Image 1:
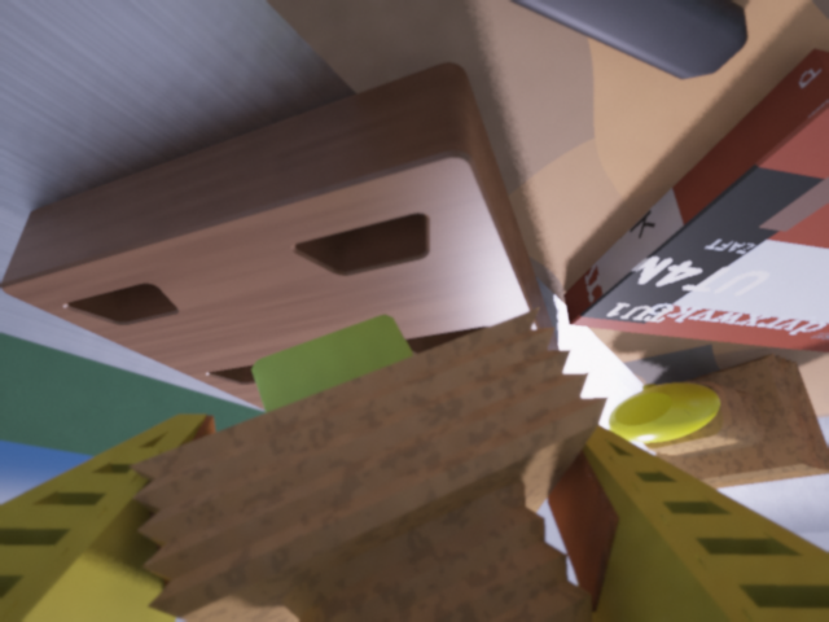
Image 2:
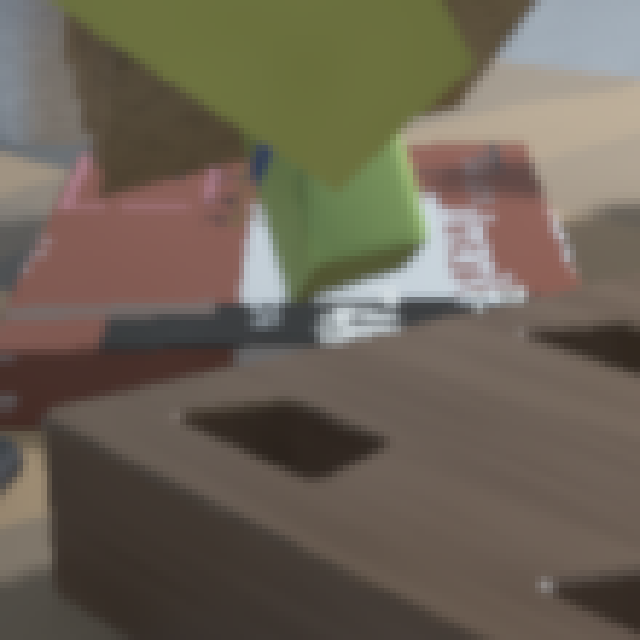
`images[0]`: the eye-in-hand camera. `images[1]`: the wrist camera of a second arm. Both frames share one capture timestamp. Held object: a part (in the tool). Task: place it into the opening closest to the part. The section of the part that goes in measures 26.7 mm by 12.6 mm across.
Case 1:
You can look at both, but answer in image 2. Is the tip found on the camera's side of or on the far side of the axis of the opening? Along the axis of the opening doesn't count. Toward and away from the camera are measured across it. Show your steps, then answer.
Image 2: tip at (359, 270), opening at (288, 432)
Image 1: tip at (326, 354), opening at (369, 249)
Let g be the gap along the axis, d the offset away from image 2's camera, and s the offset to the right in image 2
s ≈ 7.9 mm
In image 2 it looks 16.0 mm out along the axis: 0.95 g + 0.32 d - 0.01 s = 16.0
In image 1 it looks -7.2 mm across the axis (right is positive): 0.99 d - 0.13 s = -7.2
Solving: g = 19.0 mm, d = -6.2 mm
Final answer: Camera's side

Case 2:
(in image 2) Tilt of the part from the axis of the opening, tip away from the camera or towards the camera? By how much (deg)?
Towards, 23°

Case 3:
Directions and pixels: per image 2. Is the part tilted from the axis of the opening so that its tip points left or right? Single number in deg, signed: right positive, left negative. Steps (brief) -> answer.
Tip at (359, 270)
10 mm back along its center line: (333, 176)
If it were straight, that would be at (357, 174)
The difference has a component of 23.5 px left
At about 9.94 px/mm, that's 23.5 / 9.94 = 2.4 mm
Its rear end leans asin(2.4 / 10) = 14° that way, so its tip points right
Final answer: 14

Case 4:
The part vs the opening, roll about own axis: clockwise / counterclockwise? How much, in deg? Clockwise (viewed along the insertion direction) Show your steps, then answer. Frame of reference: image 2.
Across its tip, its midline runs from (303, 285) to (416, 256)
Matched to the opening, that would run from (310, 280) to (407, 261)
So it's rolled about 24° clockwise
Final answer: Clockwise, 24°

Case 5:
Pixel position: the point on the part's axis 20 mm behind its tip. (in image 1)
(366, 446)

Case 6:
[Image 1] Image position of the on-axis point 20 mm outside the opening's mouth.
(365, 344)

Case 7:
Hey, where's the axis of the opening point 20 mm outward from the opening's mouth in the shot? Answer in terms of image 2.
(281, 249)

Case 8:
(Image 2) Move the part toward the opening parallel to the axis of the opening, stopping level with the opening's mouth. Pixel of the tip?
(365, 449)

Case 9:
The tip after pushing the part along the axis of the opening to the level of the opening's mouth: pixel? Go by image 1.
(333, 267)

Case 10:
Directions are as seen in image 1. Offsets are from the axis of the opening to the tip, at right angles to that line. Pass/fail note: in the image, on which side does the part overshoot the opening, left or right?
Left

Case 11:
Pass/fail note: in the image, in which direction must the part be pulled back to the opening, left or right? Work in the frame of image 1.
Right

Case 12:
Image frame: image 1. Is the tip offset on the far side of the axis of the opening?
Yes

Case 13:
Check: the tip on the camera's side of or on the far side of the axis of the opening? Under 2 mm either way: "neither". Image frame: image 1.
Far side

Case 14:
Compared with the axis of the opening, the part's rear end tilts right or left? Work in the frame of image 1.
Right

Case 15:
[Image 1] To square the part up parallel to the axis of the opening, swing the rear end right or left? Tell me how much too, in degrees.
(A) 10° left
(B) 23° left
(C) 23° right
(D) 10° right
B
